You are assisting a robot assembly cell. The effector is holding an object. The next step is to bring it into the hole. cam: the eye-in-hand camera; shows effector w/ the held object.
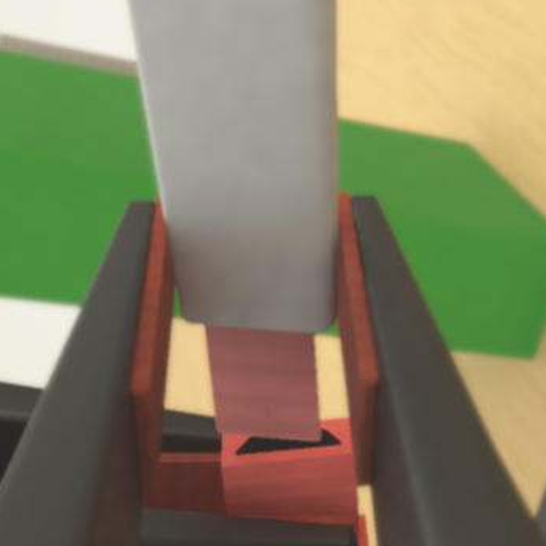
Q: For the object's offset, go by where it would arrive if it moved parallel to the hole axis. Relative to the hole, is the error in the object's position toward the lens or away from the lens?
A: Toward the lens

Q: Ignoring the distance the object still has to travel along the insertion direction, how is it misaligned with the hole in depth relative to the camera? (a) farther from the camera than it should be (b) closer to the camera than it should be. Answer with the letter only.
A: b

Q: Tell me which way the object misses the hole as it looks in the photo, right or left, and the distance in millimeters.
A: Left, 2.3 millimeters

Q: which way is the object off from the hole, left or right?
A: left

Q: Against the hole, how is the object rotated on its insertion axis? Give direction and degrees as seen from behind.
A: Clockwise 14°
